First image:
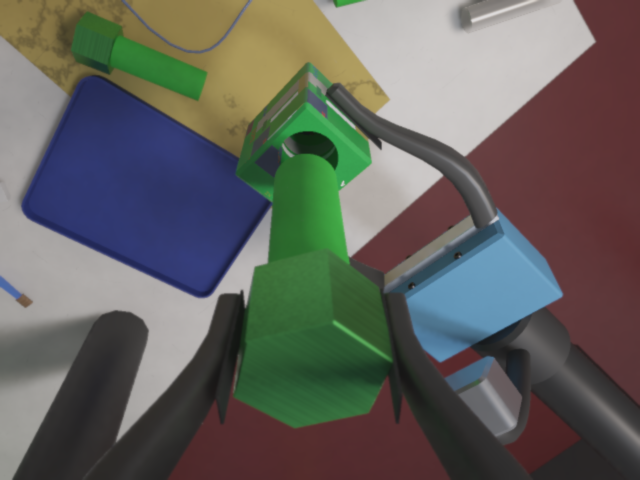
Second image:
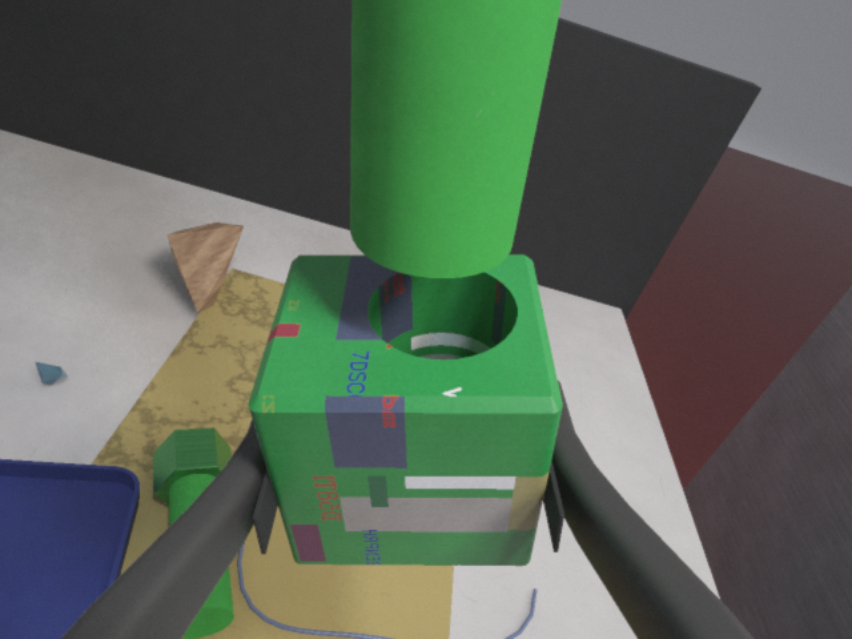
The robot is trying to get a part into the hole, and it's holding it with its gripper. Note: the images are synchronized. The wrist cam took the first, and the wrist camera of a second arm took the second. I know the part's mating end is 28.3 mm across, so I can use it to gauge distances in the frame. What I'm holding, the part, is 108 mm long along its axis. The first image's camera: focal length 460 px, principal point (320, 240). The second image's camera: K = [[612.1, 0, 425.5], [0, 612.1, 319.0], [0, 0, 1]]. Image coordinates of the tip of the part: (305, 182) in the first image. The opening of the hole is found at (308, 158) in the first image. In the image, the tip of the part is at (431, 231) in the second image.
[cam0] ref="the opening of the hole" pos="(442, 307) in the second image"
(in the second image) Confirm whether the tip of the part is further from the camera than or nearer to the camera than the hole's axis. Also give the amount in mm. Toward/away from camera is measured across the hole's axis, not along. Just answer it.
nearer, 0.8 mm

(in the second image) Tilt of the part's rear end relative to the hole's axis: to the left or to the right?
right

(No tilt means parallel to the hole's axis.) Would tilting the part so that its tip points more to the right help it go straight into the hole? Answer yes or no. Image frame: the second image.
yes

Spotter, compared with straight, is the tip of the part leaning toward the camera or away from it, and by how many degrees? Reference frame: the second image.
Toward the camera, 1.8°

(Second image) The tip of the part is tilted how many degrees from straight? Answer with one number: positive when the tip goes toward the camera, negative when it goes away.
+1.8°

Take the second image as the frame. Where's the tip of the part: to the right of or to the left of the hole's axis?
left

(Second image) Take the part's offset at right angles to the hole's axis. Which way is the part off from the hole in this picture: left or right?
left
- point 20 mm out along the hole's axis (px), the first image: (307, 181)
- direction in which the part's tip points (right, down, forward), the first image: [-0.04, -0.58, 0.82]
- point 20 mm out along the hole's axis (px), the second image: (443, 218)
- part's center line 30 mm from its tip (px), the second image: (450, 50)
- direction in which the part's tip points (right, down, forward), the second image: [-0.08, 0.78, 0.63]
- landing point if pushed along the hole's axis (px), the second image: (431, 310)
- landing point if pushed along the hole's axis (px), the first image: (306, 162)
